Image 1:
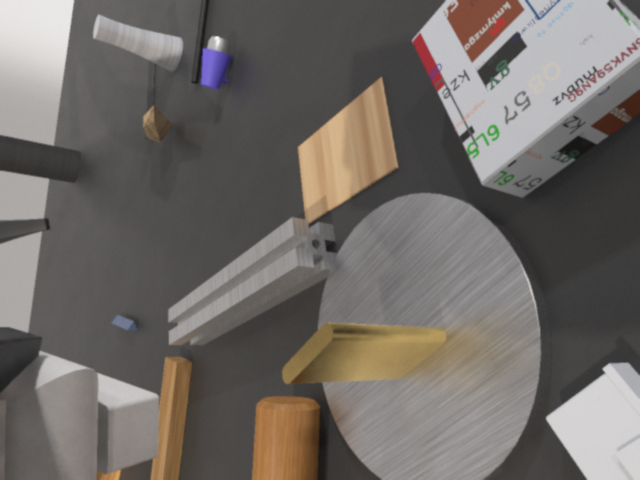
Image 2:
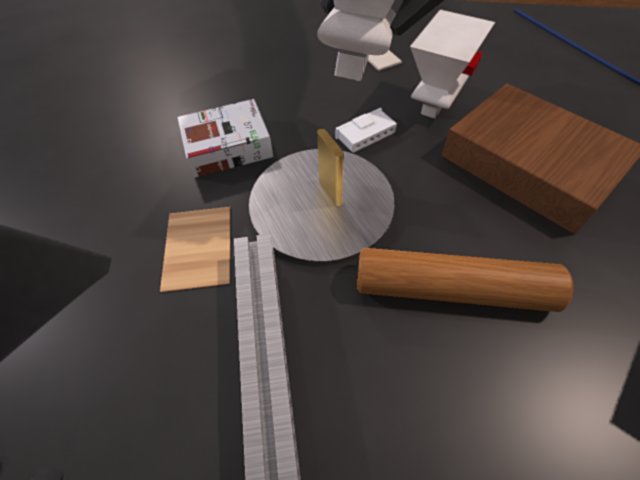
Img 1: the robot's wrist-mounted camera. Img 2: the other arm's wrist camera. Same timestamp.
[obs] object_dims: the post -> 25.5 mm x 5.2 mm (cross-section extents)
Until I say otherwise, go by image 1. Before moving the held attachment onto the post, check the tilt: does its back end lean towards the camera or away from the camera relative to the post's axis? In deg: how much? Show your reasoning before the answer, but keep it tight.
If it were straight, the held attachment would be seen about 74° from end-on
It's seen about 63° from end-on
Its back end leans 74 - 63 = 11° towards the camera, so its leading end points away from the camera
=> towards, 11°
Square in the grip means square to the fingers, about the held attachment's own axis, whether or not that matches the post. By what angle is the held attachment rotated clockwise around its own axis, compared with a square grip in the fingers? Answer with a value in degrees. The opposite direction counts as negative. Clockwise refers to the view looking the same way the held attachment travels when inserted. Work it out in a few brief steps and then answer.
Across its leading end, its midline runs from (114, 436) to (115, 378)
Square in the fingers, that would run from (109, 431) to (121, 383)
So it's rolled about 24° counterclockwise
=> -24
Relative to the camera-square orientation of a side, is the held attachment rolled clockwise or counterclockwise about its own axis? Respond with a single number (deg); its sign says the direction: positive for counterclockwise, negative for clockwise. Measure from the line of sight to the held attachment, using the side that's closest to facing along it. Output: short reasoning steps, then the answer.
Across its leading end, its midline runs from (114, 436) to (115, 378)
Square to the camera, that would run from (119, 437) to (111, 378)
So it's rolled about 19° clockwise
=> -19
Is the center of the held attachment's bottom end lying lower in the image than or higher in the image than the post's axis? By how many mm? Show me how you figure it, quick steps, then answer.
Leading end at (115, 407), post at (306, 354)
Gap along the axis ≈ 46.8 mm
Pushed straight on, it lands at (303, 395)
Its miss has a component of 41.3 px down in the image
Scale that way ≈ 4.0 px/mm
Offset = 41.3 / 4.0 = 10.3 mm
=> lower, 10.3 mm
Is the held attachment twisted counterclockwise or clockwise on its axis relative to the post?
clockwise
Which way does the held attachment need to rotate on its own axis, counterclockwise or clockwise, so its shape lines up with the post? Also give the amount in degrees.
counterclockwise, 40°
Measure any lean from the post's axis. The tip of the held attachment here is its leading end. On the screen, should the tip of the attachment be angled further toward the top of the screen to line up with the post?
No
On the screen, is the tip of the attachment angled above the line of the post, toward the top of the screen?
Yes
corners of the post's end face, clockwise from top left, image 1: (328, 319), (335, 337), (285, 387), (280, 369)
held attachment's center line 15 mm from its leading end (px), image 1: (36, 426)
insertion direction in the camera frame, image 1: [0.80, 0.13, 0.59]
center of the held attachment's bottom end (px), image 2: (352, 66)
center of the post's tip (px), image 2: (330, 142)
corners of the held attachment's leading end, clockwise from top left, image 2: (345, 52), (368, 57), (360, 81), (334, 75)
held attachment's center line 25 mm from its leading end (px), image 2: (363, 5)
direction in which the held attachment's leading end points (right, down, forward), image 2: [-0.12, 0.73, 0.67]
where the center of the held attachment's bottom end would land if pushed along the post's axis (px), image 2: (348, 143)
